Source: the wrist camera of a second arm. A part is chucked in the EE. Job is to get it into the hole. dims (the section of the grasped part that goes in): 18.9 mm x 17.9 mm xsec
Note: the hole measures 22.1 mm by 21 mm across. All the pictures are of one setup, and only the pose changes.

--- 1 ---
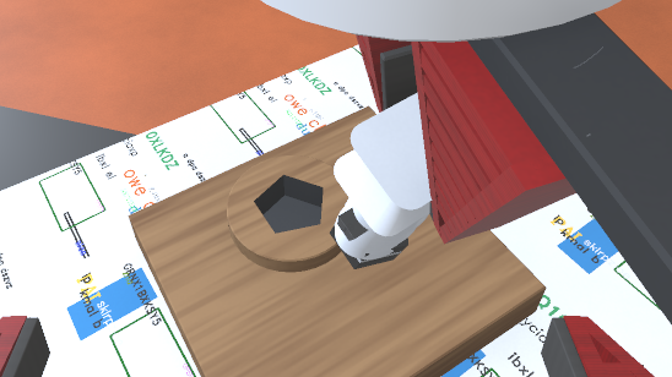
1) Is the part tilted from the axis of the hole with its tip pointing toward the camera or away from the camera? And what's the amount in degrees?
14.4° away

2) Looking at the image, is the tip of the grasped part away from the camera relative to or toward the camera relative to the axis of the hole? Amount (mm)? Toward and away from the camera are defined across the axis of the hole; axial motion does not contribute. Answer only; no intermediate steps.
16.9 mm toward

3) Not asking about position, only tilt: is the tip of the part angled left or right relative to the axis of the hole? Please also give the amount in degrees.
11.8° left

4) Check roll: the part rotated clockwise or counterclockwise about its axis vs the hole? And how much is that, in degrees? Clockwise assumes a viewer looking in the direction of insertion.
4.3° counterclockwise

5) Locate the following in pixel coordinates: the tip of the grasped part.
(363, 237)

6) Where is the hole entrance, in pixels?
(291, 203)

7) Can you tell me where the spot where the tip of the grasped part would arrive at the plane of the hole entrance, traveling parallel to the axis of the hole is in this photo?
(362, 253)

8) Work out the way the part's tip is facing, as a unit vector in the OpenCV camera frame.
[-0.18, 0.55, 0.82]

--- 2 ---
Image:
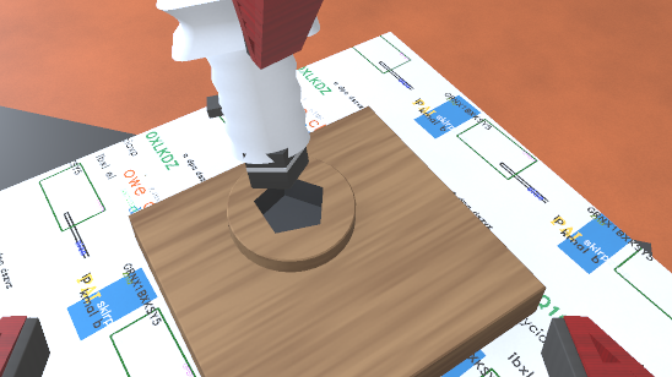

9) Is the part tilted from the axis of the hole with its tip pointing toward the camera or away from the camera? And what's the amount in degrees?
8.8° toward

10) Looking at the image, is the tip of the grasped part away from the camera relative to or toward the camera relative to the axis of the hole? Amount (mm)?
3.9 mm away

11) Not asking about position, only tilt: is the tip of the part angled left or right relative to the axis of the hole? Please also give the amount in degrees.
6.9° right

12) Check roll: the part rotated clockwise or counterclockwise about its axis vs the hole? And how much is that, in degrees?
22.5° clockwise

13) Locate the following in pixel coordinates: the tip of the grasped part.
(276, 170)

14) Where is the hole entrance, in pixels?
(291, 203)

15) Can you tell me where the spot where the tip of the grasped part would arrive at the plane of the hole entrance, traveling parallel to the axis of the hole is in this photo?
(278, 194)

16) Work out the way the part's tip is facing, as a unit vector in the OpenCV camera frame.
[0.15, 0.83, 0.54]

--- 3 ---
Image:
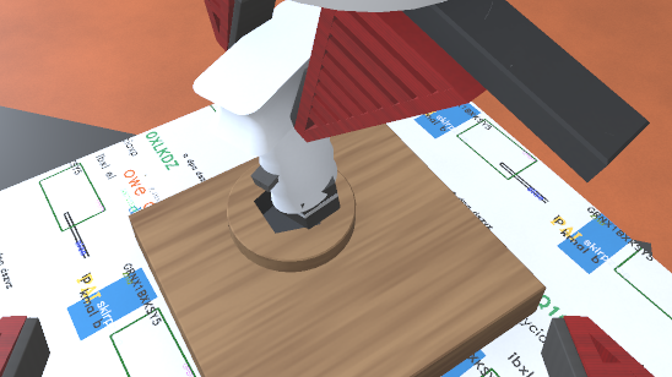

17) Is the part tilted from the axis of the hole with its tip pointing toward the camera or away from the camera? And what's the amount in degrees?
2.6° away

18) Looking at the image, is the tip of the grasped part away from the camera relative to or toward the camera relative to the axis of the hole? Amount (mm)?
1.0 mm toward

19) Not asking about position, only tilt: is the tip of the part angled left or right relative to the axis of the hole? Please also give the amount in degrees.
8.1° right

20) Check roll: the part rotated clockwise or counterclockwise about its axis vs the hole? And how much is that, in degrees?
20.6° counterclockwise

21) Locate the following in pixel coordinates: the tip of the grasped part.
(309, 202)

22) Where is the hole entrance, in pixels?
(291, 203)

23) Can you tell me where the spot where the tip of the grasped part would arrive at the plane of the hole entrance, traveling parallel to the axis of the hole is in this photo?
(309, 205)

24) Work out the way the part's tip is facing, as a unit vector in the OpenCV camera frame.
[0.16, 0.71, 0.69]

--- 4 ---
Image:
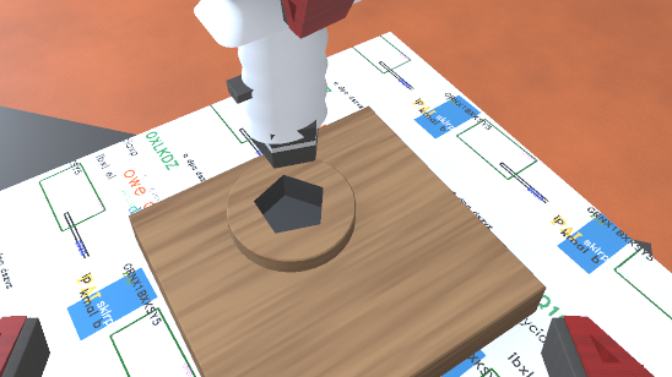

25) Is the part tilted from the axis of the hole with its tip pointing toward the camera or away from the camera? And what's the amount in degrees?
0.0°

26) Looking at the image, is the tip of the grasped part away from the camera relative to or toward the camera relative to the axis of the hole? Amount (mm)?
0.0 mm

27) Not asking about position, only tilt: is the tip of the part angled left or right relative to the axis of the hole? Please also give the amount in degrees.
0.0°

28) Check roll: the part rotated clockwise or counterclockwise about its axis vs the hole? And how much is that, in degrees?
0.0°

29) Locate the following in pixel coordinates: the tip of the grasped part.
(288, 144)

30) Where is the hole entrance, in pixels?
(291, 203)

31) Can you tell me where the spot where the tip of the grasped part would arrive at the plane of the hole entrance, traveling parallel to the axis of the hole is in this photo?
(291, 203)

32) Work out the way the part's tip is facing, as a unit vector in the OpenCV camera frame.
[0.02, 0.75, 0.66]

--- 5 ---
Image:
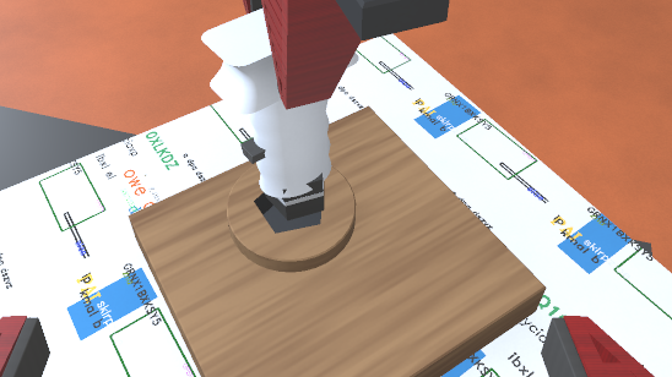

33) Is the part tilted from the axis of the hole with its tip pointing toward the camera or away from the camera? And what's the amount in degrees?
5.3° toward

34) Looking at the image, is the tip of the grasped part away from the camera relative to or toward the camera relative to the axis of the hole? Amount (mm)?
1.2 mm away

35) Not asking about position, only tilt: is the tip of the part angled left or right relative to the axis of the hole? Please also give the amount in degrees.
2.5° right

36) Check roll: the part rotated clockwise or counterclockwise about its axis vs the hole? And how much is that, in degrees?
4.3° counterclockwise

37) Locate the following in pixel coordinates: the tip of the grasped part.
(298, 197)

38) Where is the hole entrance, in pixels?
(291, 203)

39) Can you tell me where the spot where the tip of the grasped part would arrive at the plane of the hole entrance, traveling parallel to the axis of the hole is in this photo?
(298, 199)

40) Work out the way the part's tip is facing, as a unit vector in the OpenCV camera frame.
[0.07, 0.81, 0.59]

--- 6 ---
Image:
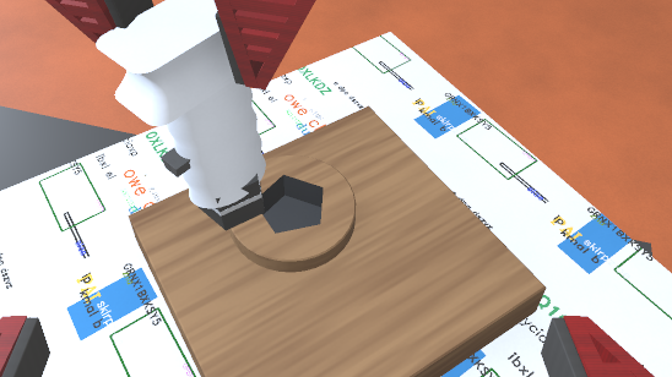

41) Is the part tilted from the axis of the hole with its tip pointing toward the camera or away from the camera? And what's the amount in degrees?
2.6° toward

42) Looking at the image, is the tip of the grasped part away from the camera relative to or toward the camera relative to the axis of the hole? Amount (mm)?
8.8 mm toward

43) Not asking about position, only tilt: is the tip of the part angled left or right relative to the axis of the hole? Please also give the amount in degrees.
4.1° right

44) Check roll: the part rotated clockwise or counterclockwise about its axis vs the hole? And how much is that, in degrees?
14.4° counterclockwise

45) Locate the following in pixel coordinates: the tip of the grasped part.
(234, 202)

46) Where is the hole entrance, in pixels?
(291, 203)

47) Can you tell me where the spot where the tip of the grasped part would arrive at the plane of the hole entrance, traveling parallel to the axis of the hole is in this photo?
(238, 233)

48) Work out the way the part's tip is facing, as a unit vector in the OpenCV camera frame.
[0.09, 0.77, 0.63]

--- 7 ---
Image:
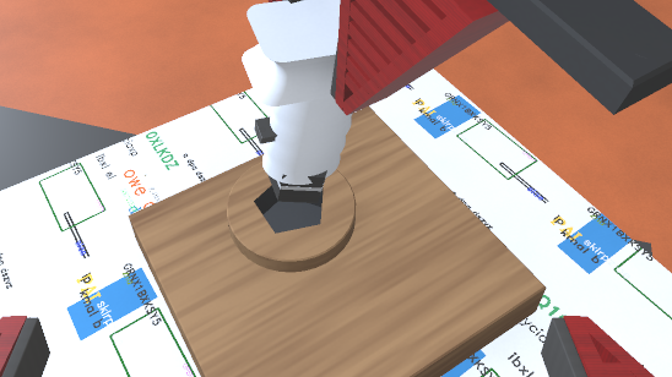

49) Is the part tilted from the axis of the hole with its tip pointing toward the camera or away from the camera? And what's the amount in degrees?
4.6° away

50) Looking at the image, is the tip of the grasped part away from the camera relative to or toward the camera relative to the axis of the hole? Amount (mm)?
1.2 mm away

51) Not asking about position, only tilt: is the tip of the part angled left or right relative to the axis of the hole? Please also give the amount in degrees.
8.9° left

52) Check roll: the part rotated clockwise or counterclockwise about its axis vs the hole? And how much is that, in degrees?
10.8° clockwise

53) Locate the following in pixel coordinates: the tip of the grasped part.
(296, 180)

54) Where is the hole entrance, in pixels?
(291, 203)

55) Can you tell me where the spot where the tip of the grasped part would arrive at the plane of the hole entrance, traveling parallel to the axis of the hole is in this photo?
(297, 200)

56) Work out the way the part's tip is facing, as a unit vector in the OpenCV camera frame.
[-0.14, 0.69, 0.71]

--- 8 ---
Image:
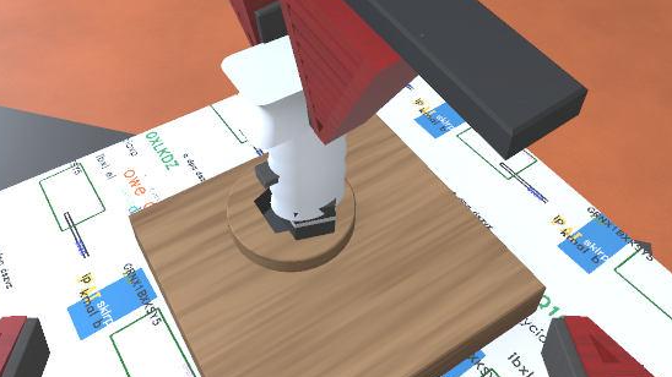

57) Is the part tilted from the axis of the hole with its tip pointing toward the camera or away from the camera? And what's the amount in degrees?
0.0°

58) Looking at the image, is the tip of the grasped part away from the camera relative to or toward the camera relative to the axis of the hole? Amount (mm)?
4.8 mm toward

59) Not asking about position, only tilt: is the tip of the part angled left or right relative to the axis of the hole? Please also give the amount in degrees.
0.0°

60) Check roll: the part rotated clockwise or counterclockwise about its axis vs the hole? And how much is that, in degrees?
0.0°

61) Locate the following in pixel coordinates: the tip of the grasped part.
(308, 215)

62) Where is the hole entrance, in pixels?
(291, 203)

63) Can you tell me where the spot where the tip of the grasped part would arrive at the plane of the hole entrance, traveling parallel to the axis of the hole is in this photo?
(308, 215)

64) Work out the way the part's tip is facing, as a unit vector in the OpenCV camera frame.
[0.02, 0.75, 0.66]
